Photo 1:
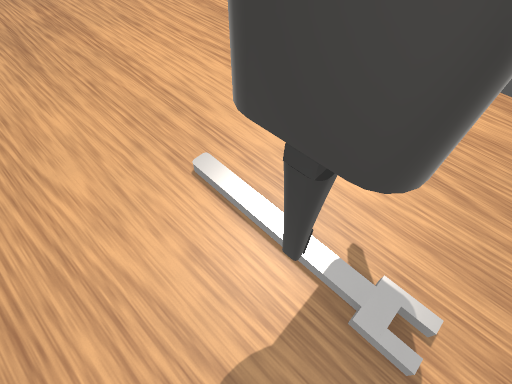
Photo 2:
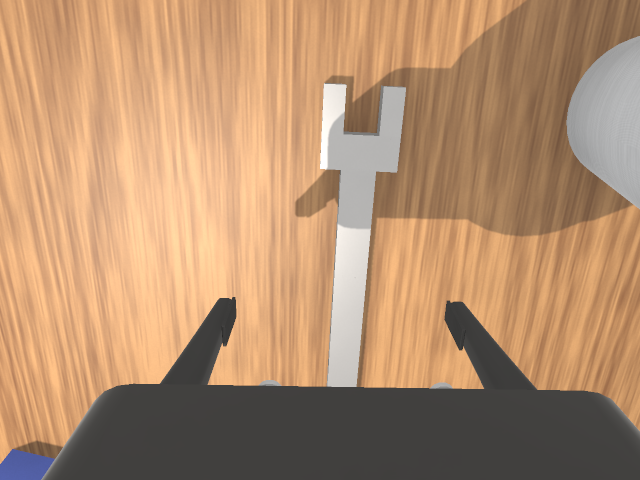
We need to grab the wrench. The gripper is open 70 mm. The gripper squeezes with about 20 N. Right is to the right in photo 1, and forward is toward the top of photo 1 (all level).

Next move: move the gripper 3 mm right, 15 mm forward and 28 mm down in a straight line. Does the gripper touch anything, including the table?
No.
